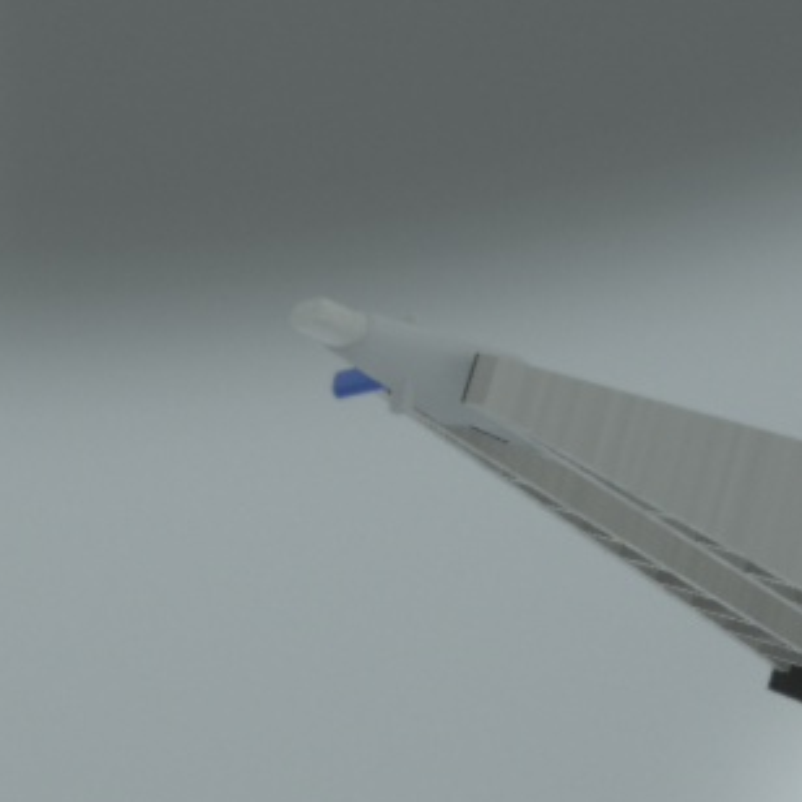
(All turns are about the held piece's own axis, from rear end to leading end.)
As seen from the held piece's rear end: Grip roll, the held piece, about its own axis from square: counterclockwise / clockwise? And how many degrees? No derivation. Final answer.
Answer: 15° clockwise
